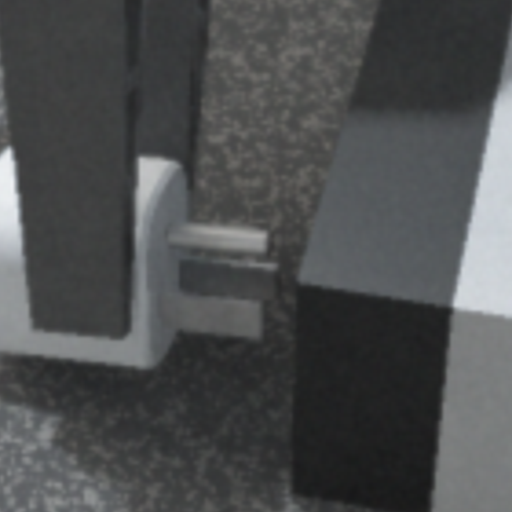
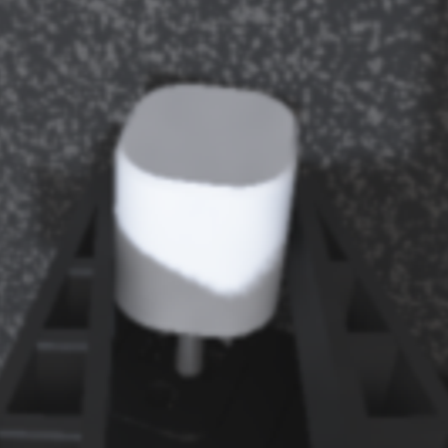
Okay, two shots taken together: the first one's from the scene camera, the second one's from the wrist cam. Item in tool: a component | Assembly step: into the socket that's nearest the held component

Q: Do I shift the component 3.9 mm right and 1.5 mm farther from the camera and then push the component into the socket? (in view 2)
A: Not yet. That move goes the wrong way. Swing the component's rear end 4° closer to the camera, pivoting on its leading end. Roll it 13° clockwise, as seen from its rear end. Shift the component 3.9 mm left and 1.5 mm farther from the camera. Then push it straight in.
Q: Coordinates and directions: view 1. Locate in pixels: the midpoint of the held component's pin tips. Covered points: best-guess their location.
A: (270, 275)
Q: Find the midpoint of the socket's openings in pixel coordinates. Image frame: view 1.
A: (322, 301)
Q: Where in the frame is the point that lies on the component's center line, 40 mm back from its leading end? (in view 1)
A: (44, 251)
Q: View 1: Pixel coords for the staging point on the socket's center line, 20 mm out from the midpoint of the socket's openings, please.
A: (206, 282)
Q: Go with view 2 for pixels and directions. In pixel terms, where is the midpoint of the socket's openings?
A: (172, 374)
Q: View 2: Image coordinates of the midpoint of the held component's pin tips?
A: (193, 347)
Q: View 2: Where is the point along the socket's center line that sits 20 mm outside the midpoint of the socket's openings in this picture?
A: (174, 303)
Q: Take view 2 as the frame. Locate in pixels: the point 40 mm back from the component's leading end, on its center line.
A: (207, 174)
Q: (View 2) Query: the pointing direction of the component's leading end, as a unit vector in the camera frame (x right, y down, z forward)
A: [0.03, 0.88, 0.48]
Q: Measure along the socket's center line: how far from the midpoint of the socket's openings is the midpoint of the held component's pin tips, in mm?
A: 9.8 mm
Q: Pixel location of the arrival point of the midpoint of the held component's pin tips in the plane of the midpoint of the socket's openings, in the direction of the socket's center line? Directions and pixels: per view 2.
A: (191, 380)
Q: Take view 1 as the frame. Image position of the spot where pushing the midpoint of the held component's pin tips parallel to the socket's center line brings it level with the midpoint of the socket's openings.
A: (327, 284)
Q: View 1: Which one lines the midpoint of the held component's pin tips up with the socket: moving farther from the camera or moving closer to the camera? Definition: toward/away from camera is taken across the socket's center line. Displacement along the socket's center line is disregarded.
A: closer
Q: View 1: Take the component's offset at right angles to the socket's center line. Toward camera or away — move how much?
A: 2.9 mm toward the camera.
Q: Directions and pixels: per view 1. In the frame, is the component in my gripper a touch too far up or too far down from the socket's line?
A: up
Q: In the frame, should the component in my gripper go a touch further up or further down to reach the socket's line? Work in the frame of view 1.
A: down
